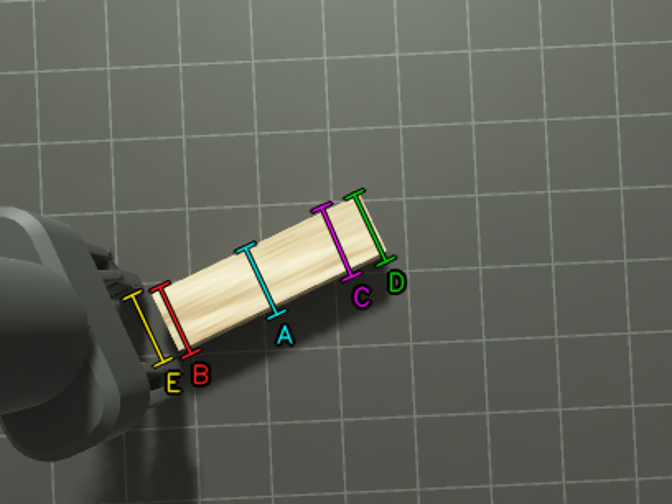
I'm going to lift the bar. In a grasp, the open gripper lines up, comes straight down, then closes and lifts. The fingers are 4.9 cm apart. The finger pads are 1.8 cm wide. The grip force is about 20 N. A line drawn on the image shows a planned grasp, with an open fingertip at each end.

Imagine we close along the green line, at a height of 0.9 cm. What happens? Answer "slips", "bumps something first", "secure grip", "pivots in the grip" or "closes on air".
secure grip
